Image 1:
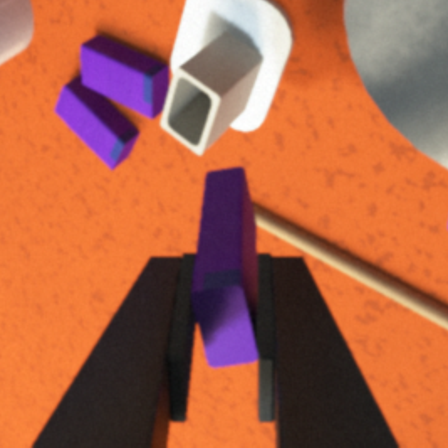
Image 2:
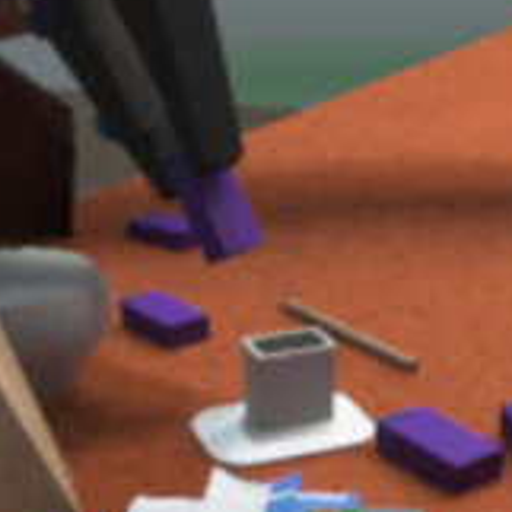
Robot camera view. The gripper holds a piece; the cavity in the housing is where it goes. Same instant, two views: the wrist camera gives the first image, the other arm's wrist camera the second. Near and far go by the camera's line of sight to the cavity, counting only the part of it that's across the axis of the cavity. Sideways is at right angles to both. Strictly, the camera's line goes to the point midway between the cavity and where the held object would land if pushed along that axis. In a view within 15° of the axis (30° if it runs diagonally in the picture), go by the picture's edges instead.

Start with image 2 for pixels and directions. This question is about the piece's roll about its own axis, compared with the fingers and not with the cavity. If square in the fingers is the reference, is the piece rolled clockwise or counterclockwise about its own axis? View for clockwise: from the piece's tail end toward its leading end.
Counterclockwise
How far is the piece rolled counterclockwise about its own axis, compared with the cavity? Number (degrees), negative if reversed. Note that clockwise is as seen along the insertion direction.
29.6
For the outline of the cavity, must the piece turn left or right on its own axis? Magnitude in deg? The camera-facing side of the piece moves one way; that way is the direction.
29.6° left
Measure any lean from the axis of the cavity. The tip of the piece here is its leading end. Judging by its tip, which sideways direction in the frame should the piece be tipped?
Left
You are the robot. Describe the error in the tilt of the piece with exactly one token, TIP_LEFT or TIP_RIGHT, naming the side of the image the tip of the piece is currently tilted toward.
TIP_RIGHT
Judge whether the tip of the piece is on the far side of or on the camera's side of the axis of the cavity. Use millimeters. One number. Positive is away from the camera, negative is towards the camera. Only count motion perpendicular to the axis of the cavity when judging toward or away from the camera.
19.7
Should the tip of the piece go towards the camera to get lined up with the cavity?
Yes
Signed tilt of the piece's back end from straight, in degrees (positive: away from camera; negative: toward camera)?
+23.1°
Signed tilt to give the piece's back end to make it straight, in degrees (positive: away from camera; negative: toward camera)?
-23.1°
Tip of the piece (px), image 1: [231, 200]
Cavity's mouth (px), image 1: [188, 112]
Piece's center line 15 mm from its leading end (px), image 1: [228, 258]
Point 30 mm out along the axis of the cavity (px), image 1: [97, 191]
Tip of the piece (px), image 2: [236, 254]
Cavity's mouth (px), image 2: [288, 342]
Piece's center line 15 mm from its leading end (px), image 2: [212, 199]
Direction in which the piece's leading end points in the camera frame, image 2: [0.41, 0.90, 0.12]
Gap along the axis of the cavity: 16.5 mm
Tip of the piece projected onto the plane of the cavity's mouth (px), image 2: [238, 314]
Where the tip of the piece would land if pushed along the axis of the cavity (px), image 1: [272, 152]
